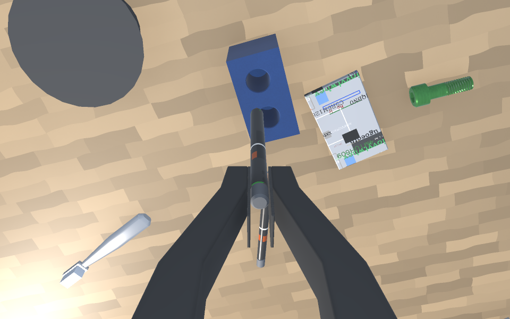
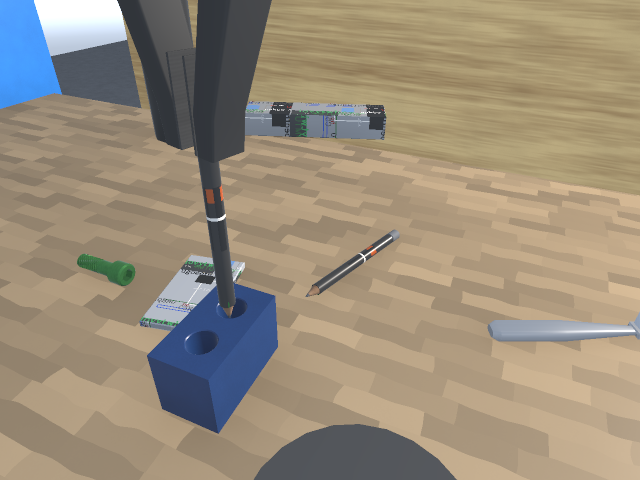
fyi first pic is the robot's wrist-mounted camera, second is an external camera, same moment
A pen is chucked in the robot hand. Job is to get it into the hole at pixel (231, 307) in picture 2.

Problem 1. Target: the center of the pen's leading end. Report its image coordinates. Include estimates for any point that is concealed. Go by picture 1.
[256, 108]
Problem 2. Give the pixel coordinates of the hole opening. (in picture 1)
[268, 117]
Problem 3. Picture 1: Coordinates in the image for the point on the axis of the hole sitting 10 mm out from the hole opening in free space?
[269, 123]
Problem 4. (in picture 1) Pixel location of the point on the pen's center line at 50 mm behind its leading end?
[257, 143]
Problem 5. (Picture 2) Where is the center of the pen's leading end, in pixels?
[229, 317]
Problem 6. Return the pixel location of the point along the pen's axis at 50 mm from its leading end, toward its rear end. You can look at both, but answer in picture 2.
[217, 230]
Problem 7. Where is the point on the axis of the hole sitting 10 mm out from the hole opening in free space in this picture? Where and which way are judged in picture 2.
[229, 292]
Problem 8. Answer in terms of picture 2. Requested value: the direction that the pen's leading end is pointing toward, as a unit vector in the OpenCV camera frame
[-0.01, 0.84, 0.54]
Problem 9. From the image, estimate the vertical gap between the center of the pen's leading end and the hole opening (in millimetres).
3.8 mm
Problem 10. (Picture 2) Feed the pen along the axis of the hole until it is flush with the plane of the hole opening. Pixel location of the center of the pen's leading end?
[230, 323]
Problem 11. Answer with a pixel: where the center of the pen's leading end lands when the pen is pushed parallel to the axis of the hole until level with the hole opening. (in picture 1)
[256, 105]
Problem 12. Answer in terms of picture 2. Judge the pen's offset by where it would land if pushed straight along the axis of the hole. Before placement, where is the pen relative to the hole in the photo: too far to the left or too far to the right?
It's too far to the left.
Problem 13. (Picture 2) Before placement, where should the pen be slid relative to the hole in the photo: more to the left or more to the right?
It should be slid more to the right.
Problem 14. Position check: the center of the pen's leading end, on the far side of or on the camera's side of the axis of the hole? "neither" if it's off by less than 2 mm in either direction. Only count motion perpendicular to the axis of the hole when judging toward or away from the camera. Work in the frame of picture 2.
Camera's side
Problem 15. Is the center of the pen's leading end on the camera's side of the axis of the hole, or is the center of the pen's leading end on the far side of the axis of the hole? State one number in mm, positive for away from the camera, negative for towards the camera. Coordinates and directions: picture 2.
-11.0
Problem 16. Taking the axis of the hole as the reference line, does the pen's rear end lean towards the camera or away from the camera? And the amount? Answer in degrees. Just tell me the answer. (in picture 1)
0°
